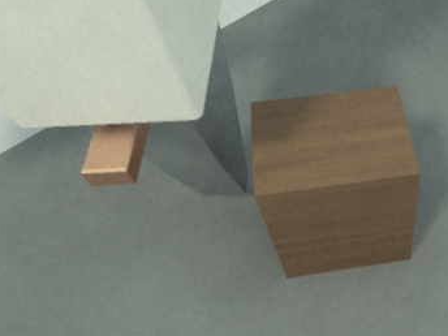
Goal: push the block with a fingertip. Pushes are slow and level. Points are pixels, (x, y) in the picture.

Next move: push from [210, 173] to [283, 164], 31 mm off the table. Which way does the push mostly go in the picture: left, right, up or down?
right

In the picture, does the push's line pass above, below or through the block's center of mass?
Above it

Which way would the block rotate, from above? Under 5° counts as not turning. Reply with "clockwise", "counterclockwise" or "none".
clockwise
